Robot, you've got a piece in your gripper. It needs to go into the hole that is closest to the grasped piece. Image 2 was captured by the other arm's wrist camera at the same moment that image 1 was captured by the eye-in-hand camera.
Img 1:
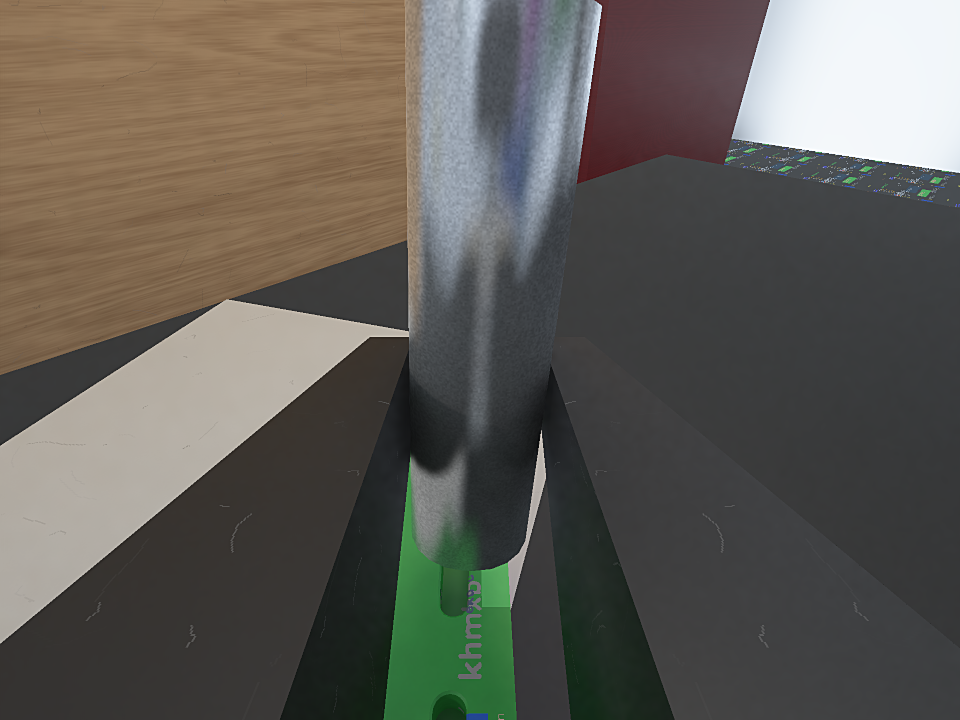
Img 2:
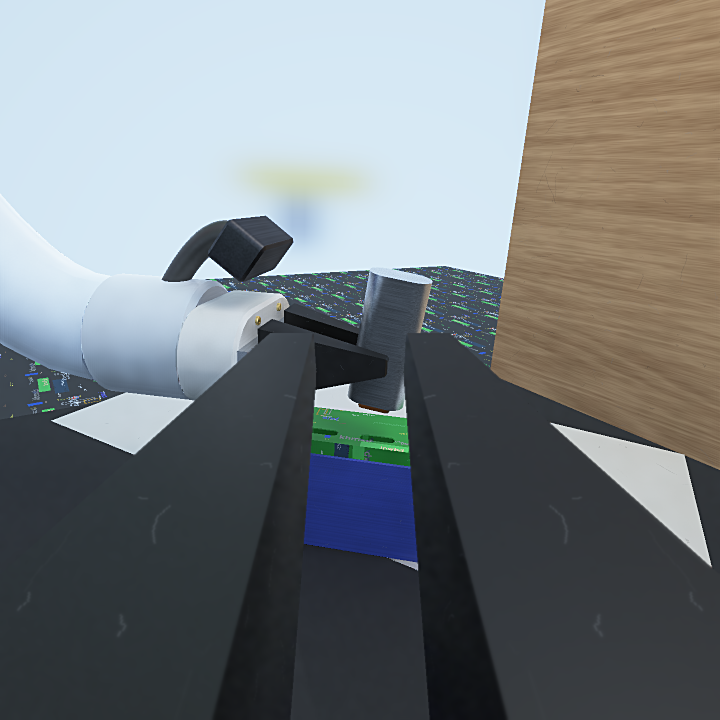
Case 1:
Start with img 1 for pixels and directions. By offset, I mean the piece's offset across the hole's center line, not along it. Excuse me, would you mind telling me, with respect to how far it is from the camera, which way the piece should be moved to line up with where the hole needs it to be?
Farther from the camera

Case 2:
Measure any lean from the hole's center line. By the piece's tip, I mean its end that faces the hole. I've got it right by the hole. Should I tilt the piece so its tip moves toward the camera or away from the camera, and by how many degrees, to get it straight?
Tip away from the camera, 7°

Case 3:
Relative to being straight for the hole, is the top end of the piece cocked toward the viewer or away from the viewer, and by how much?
Away from the viewer, 7°

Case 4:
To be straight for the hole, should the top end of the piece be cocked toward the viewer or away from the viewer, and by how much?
Toward the viewer, 7°

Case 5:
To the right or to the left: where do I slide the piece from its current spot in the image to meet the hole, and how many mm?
To the left, 2.9 mm

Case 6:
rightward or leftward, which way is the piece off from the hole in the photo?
rightward

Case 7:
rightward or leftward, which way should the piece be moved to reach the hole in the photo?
leftward

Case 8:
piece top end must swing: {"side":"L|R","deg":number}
{"side":"L","deg":4}

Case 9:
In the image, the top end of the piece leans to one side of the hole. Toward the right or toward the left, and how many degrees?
Toward the right, 4°

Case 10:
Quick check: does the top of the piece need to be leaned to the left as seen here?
Yes.
